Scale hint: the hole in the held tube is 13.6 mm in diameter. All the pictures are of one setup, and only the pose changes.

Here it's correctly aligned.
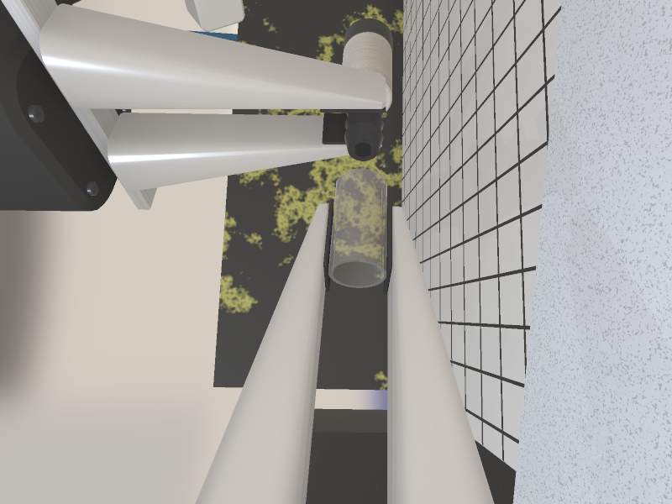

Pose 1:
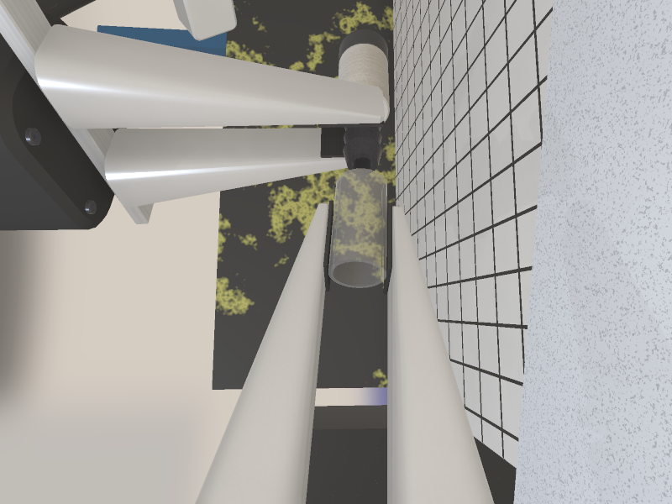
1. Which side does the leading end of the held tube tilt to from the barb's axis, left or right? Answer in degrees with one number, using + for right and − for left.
1.6
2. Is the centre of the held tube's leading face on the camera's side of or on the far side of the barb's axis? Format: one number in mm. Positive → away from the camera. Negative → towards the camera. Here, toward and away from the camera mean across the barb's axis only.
-2.9
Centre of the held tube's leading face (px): (361, 185)

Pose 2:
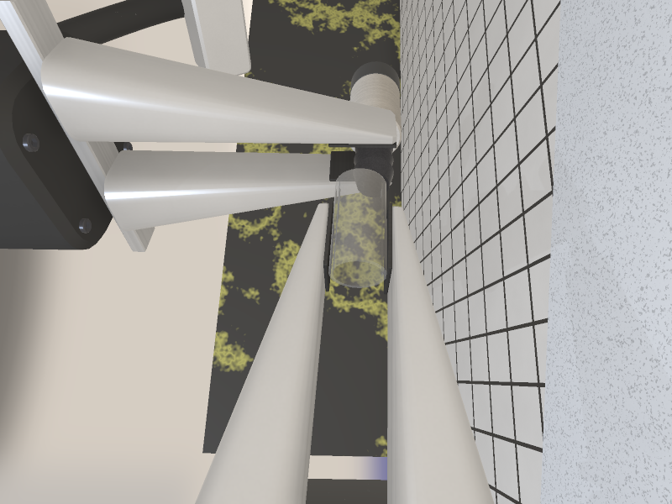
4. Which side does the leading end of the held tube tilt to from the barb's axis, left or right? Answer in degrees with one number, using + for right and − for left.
-0.4
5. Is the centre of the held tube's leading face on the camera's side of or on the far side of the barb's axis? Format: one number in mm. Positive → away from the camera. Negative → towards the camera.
-0.9
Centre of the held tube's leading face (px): (360, 185)

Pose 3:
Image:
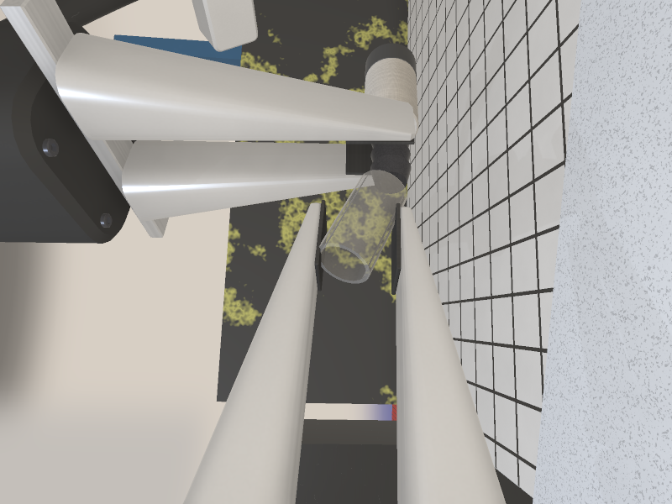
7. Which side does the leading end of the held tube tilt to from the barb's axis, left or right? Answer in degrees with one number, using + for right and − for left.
19.4
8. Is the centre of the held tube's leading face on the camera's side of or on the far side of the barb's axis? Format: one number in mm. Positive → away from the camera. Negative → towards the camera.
0.0
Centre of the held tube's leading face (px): (382, 190)

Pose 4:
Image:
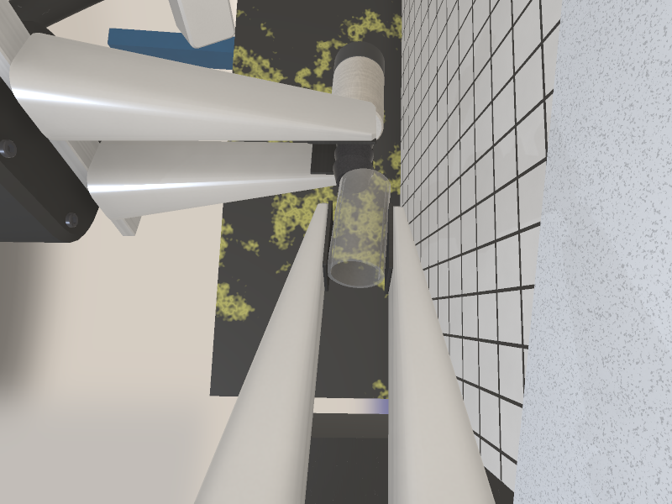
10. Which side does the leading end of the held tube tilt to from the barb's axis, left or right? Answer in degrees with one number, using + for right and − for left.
3.1
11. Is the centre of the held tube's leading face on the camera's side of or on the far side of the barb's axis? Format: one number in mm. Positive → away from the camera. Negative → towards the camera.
-1.1
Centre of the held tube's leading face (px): (365, 185)

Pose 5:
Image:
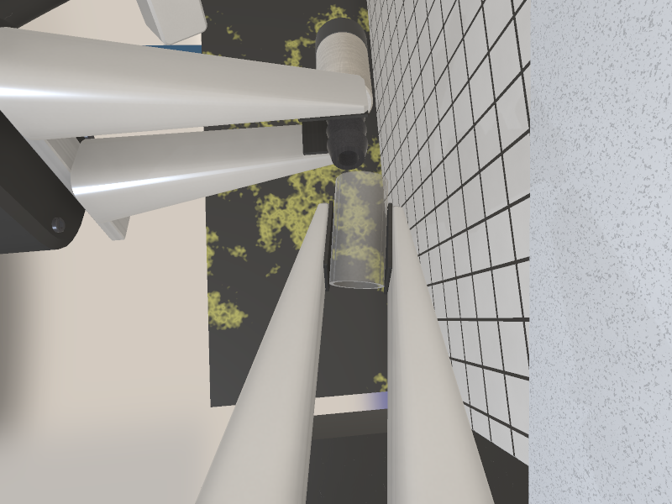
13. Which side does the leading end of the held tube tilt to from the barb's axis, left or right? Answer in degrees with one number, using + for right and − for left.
6.9
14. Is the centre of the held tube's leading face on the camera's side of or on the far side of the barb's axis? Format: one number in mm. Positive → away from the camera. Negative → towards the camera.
2.1
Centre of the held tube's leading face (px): (362, 180)

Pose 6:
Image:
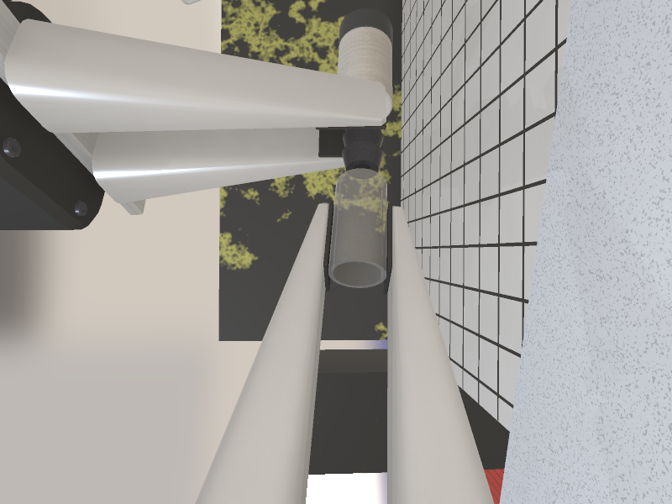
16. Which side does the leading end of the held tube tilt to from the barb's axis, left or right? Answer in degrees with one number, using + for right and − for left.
0.9
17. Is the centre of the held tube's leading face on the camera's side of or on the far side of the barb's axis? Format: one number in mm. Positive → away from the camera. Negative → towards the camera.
1.5
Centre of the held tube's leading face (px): (361, 185)

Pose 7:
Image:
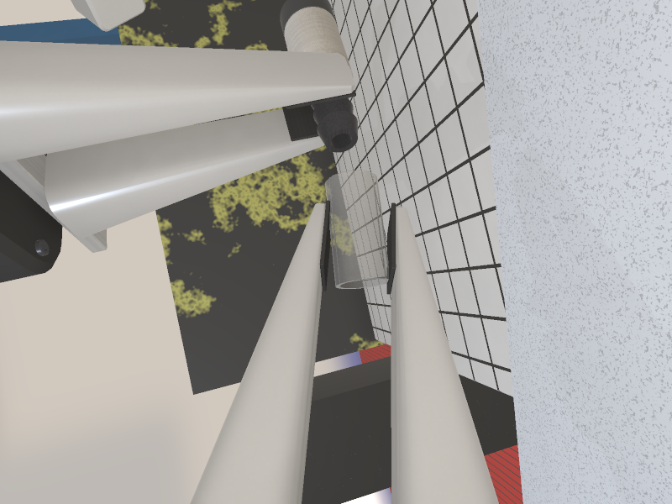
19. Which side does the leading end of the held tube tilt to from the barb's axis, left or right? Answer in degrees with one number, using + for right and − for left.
8.5
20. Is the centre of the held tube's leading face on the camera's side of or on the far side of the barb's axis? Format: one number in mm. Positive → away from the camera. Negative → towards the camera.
4.6
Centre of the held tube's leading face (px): (351, 180)
